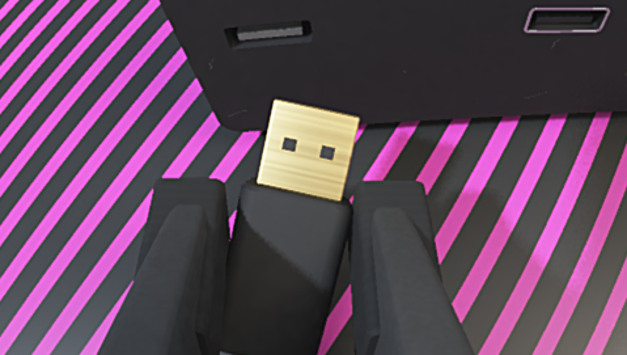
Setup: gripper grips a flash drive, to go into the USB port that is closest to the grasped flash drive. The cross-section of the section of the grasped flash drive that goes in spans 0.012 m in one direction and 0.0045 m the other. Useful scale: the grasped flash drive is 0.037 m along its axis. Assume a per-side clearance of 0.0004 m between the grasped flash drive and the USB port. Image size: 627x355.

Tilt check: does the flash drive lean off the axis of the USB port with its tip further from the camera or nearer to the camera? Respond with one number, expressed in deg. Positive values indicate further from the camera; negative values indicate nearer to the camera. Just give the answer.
-31
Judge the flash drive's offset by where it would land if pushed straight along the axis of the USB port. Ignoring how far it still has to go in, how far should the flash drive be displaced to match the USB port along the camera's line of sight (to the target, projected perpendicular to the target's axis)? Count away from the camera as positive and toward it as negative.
-2 mm
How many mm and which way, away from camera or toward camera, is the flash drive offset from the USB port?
2 mm away from the camera.
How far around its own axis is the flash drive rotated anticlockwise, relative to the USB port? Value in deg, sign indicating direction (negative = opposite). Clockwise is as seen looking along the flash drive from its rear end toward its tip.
-7
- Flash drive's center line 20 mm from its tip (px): (287, 244)
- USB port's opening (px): (269, 34)
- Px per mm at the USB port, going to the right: 6.8
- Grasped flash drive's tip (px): (317, 107)
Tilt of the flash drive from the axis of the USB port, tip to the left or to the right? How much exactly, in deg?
13° right
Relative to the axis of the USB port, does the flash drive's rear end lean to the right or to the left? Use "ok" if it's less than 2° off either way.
Left
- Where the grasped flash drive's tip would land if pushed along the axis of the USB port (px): (314, 42)
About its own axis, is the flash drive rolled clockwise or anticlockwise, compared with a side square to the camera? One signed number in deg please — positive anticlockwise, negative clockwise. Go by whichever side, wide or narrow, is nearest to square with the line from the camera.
0
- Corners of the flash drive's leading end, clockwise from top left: (274, 98), (360, 117), (358, 116), (276, 99)
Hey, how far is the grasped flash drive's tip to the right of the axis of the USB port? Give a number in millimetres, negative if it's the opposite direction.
7
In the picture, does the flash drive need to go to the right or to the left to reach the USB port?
It needs to go to the left.
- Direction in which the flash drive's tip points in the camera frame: [0.21, -0.97, -0.13]
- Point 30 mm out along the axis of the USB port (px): (267, 230)
